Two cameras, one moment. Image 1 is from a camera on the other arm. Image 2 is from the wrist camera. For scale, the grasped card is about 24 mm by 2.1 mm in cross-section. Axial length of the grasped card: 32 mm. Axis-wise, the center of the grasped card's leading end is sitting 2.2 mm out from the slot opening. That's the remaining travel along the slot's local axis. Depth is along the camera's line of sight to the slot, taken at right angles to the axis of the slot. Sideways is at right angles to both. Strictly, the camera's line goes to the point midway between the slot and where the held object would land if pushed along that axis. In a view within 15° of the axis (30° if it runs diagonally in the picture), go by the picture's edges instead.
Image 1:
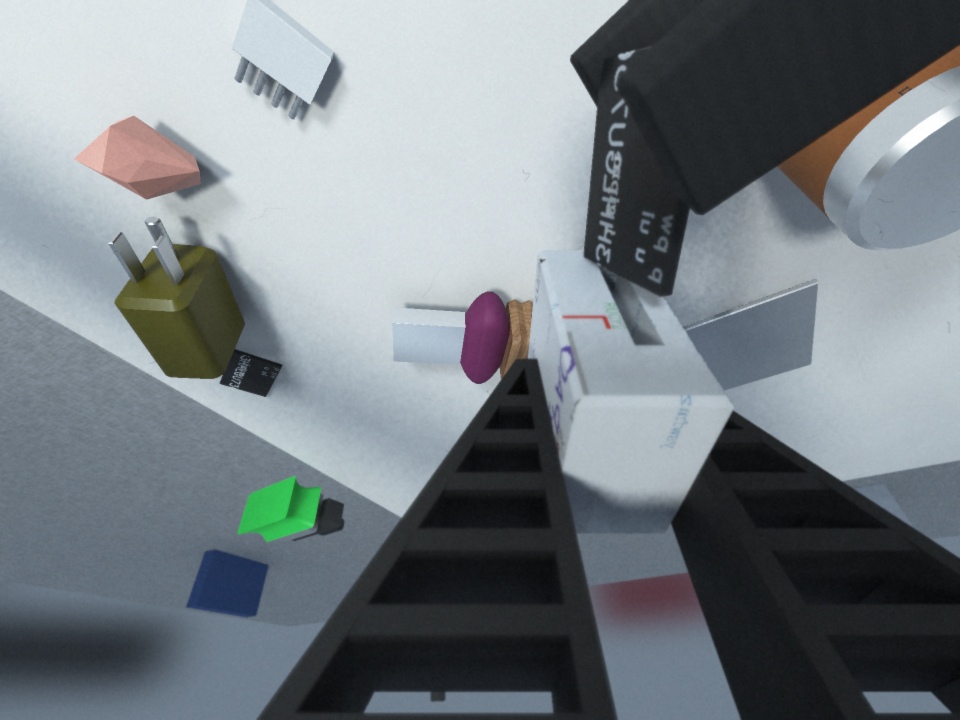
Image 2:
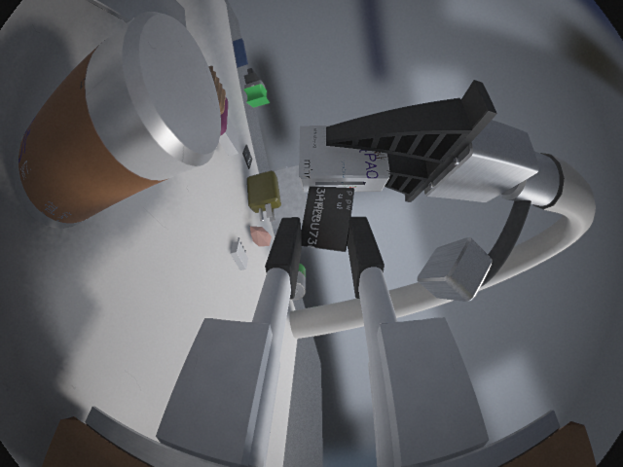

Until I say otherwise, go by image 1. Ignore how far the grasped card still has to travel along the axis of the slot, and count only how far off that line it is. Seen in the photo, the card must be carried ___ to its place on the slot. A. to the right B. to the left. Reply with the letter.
A
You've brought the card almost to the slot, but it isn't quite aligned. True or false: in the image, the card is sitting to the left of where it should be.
True
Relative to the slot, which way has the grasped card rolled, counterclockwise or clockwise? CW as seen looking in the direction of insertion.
counterclockwise
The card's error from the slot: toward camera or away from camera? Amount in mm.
Away from camera, 4.4 mm.
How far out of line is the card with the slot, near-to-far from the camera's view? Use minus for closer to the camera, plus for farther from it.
+4.4 mm
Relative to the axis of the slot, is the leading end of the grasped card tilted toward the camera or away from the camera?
toward
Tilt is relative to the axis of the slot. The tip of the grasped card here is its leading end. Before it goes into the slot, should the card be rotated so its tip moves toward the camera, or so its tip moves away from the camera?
It should be rotated so its tip moves away from the camera.
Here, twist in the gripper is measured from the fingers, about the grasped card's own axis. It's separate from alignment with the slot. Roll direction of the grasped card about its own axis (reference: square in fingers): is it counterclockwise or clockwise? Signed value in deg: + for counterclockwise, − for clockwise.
17
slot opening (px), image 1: (626, 299)
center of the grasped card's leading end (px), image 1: (621, 274)
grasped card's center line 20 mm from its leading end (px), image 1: (639, 145)
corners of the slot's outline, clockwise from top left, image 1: (596, 264), (619, 264), (664, 345), (634, 345)
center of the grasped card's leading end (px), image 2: (331, 187)
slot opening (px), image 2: (340, 183)
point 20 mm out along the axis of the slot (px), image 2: (342, 220)
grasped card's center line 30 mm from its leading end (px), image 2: (322, 244)
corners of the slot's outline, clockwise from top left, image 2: (314, 182), (366, 181), (364, 185), (315, 185)
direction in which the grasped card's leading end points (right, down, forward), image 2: [0.17, -0.97, 0.14]
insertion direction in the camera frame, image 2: [0.00, -0.98, 0.19]
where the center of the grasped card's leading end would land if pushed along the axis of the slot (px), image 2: (331, 183)
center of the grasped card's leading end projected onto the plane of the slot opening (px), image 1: (619, 285)
